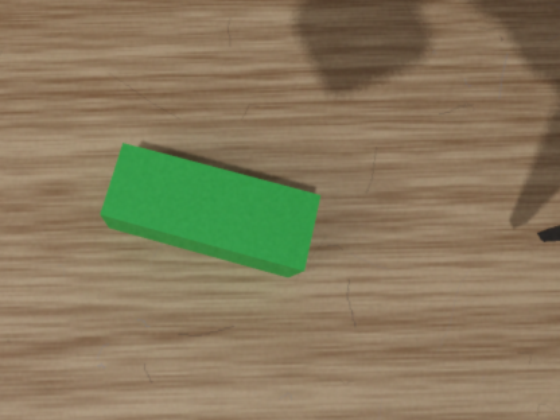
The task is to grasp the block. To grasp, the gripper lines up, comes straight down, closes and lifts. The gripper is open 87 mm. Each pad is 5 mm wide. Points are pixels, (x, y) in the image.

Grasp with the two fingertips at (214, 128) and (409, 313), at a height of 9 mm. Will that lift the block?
No.
